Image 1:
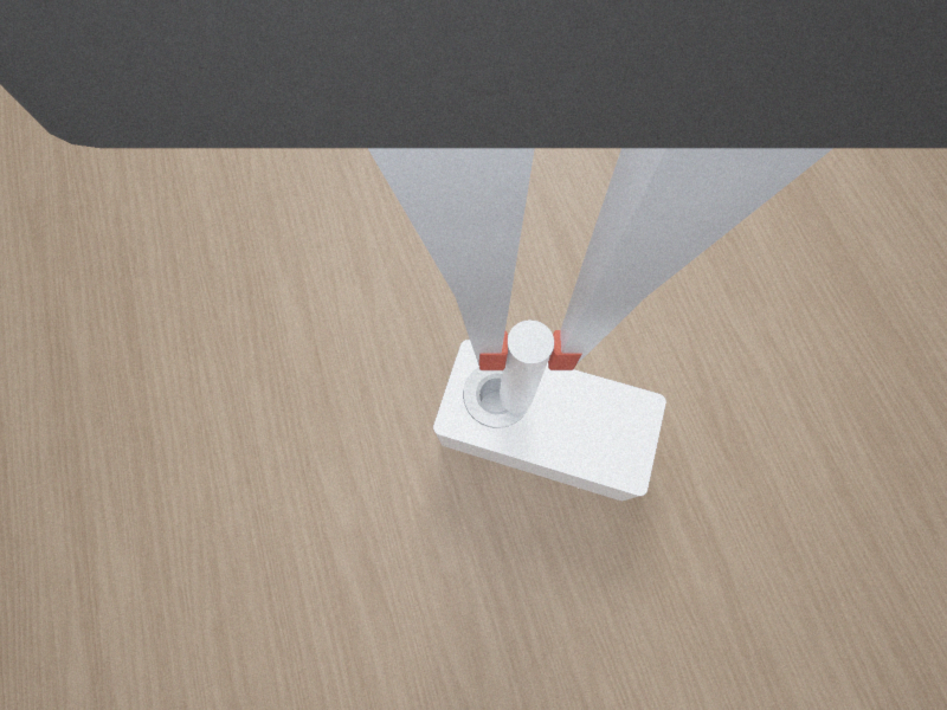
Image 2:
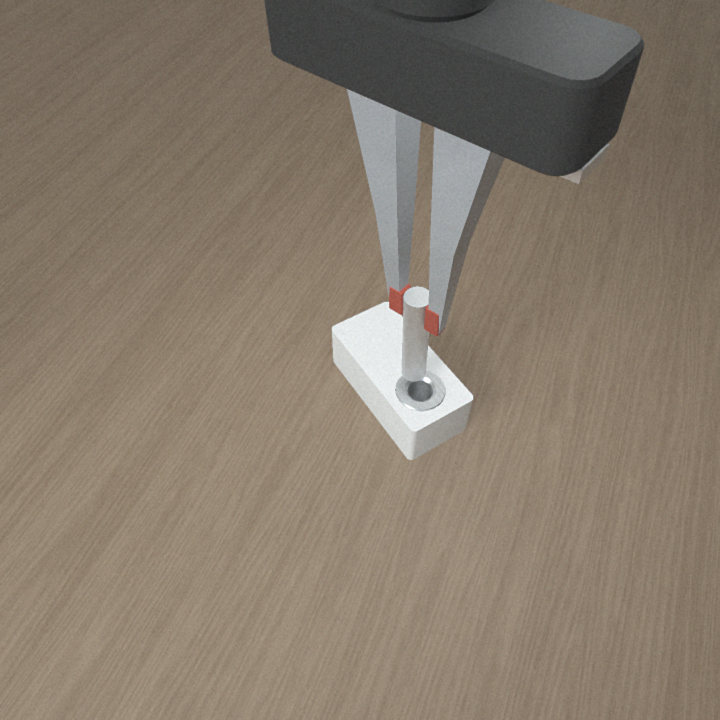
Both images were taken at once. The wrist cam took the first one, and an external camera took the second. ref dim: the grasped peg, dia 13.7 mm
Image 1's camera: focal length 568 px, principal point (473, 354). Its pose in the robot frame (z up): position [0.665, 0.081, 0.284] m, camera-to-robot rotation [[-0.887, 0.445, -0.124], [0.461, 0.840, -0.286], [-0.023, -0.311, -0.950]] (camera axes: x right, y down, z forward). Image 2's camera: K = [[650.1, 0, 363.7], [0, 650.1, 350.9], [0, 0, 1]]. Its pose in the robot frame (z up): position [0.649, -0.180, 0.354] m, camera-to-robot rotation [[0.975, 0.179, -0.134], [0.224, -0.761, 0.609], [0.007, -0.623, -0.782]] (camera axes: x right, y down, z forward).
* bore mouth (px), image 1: (497, 393)
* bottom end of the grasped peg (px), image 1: (516, 395)
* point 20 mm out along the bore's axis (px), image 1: (497, 380)
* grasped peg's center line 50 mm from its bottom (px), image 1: (527, 353)
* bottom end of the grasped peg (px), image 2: (413, 371)
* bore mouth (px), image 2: (420, 389)
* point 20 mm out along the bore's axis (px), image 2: (423, 367)
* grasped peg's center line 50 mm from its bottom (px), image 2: (417, 311)
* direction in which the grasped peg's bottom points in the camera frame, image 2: [0.03, 0.62, 0.78]
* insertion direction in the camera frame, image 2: [-0.01, 0.62, 0.78]
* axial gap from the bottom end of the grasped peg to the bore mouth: 7.1 mm
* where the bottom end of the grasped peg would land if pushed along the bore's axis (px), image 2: (412, 379)
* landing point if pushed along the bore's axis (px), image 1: (515, 400)
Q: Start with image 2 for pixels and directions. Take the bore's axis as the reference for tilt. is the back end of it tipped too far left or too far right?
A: left
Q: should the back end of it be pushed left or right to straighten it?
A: right
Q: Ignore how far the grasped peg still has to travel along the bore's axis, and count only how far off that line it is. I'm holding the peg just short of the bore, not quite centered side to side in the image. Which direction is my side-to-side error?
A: Leftward.
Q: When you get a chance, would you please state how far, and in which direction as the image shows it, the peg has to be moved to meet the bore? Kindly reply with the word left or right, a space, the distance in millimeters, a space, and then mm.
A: right 4.9 mm
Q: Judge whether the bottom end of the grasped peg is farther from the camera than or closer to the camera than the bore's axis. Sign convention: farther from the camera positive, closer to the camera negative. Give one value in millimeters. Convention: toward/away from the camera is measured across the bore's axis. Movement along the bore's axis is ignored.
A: 6.2
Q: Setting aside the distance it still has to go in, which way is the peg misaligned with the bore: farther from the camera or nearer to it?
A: Farther
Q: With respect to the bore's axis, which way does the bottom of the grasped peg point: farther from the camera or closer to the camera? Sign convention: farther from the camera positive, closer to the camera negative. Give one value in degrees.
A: 0
